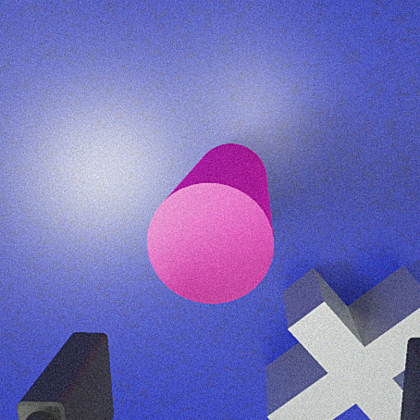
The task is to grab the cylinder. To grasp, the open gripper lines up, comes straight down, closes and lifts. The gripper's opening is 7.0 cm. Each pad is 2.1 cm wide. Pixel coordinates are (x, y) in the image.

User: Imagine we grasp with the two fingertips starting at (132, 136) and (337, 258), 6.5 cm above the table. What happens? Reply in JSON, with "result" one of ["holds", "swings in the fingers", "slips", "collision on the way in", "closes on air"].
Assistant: {"result": "holds"}
